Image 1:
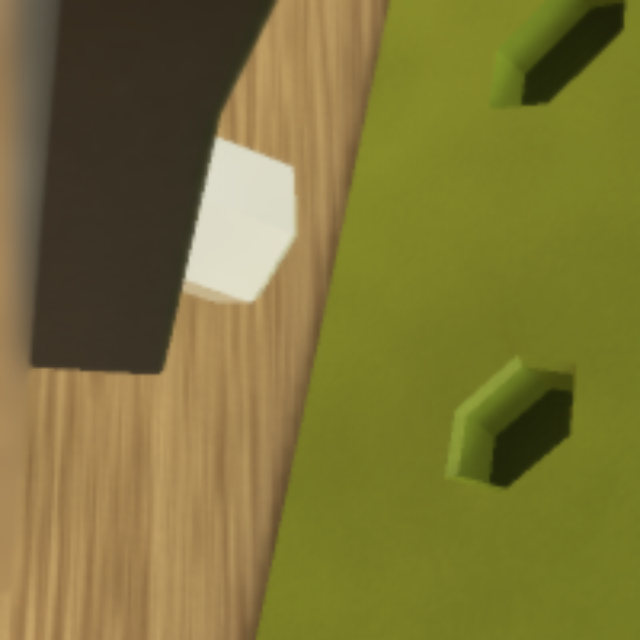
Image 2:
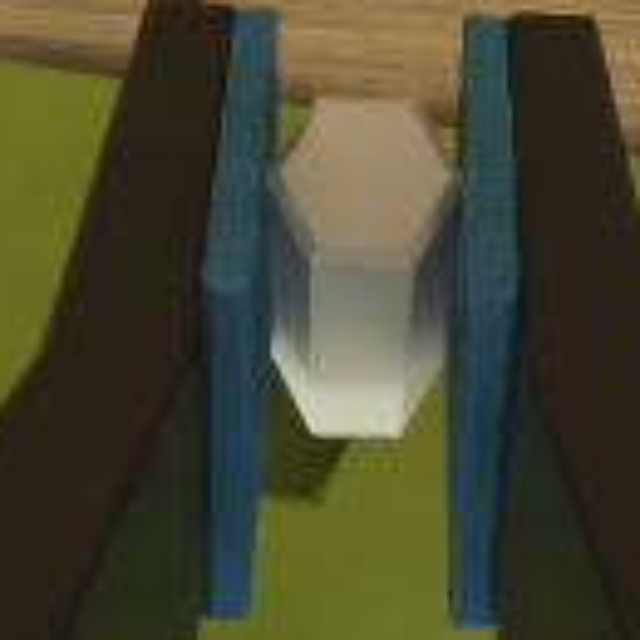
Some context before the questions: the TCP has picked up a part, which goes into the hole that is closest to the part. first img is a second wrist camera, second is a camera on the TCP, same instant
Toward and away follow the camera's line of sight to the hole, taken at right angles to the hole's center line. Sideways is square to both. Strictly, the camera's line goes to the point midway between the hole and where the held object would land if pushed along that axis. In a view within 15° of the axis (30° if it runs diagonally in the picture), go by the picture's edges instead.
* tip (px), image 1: (259, 239)
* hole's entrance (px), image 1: (509, 422)
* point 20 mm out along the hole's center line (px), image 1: (320, 282)
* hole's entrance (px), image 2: (287, 422)
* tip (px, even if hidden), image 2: (358, 363)
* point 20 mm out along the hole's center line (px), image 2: (341, 378)
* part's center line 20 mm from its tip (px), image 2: (362, 248)
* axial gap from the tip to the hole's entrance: 25.8 mm
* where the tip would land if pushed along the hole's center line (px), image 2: (286, 422)
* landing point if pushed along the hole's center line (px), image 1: (509, 423)
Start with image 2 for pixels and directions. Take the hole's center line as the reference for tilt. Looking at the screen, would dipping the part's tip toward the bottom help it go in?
No
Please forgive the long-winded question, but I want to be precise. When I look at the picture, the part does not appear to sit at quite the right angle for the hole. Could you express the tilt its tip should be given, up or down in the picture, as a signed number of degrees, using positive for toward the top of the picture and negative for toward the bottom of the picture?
+9°
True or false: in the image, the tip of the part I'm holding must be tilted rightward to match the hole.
False
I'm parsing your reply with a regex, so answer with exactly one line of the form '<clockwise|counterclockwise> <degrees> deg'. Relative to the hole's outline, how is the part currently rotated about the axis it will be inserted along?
counterclockwise 2 deg
